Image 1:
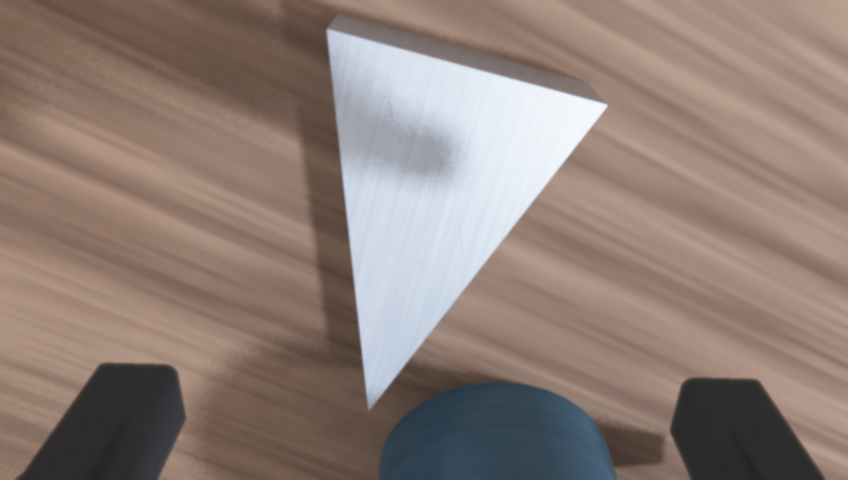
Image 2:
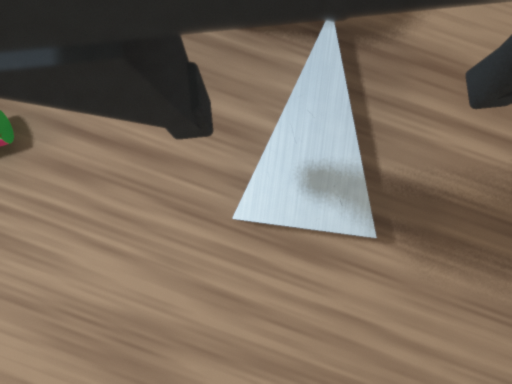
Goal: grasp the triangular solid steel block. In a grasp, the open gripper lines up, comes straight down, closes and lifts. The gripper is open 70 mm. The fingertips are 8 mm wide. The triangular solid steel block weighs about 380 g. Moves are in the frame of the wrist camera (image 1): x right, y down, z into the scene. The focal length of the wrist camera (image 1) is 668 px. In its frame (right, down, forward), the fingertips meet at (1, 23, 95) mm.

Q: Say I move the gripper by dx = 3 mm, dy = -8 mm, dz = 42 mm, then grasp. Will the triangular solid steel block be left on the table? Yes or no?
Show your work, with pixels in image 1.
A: Open fingertips: (270, 307) and (610, 316)
Their height above the table: 37 mm
Way in: clear.
Between the pads: nothing. They close 19 mm short of it.
Answer: Yes
